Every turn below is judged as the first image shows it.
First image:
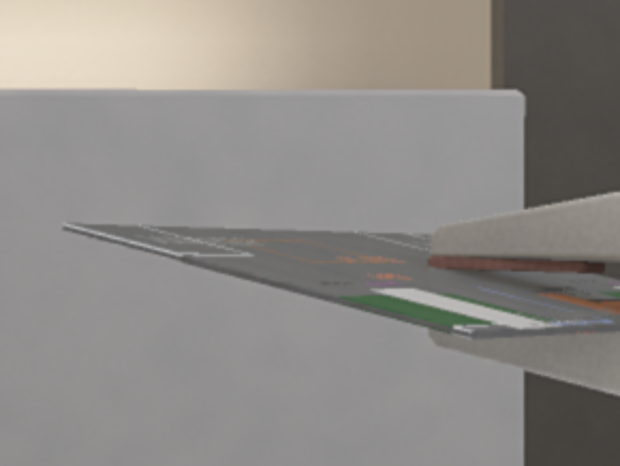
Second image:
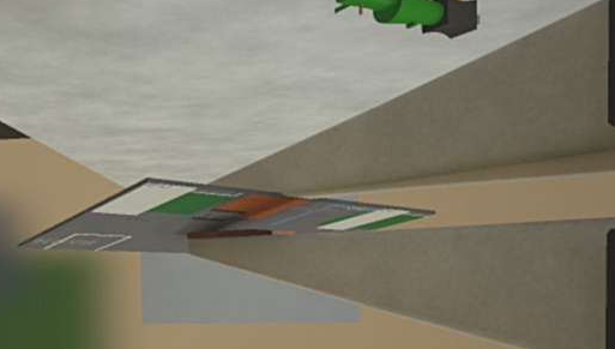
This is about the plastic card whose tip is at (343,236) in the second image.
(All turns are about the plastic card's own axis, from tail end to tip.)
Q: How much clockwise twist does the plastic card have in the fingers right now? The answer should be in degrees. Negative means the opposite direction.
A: +11

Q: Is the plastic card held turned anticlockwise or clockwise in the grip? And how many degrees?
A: Clockwise, 11 degrees
